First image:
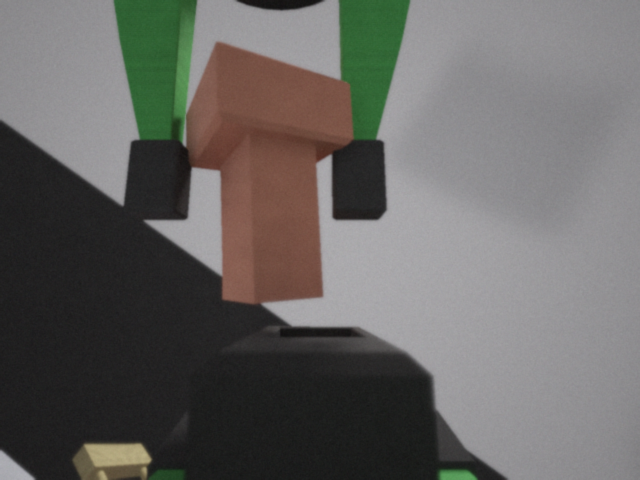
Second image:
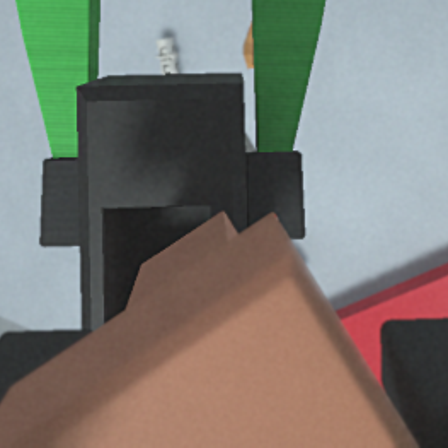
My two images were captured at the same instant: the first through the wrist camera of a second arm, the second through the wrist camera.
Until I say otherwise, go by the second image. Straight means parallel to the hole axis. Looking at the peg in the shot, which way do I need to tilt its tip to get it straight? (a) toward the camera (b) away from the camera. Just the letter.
a
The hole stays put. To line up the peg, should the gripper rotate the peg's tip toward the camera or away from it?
Rotate the tip 5° toward the camera.
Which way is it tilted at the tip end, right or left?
left
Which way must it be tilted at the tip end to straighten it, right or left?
right
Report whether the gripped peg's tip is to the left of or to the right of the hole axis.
right
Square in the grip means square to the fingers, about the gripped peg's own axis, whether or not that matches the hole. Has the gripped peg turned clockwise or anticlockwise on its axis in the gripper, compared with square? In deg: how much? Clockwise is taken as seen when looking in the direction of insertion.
31 degrees anticlockwise
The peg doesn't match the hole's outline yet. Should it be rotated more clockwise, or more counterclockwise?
It should be rotated more clockwise.
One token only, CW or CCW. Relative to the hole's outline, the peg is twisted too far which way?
CCW
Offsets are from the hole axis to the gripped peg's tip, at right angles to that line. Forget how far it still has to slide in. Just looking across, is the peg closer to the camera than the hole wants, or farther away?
closer
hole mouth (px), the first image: (315, 331)
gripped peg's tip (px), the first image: (269, 298)
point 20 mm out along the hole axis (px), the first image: (315, 229)
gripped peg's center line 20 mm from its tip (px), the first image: (266, 197)
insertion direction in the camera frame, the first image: [0.00, 0.98, -0.19]
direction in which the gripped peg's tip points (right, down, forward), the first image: [0.05, 0.99, -0.11]
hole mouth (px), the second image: (158, 278)
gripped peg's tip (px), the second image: (218, 295)
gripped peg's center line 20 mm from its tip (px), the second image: (222, 371)
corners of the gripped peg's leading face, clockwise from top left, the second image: (141, 264), (223, 210), (294, 325), (212, 382)
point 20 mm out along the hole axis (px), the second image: (134, 358)
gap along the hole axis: 0.6 cm
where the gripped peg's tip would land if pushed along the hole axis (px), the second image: (219, 275)
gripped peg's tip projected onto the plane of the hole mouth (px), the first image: (268, 331)
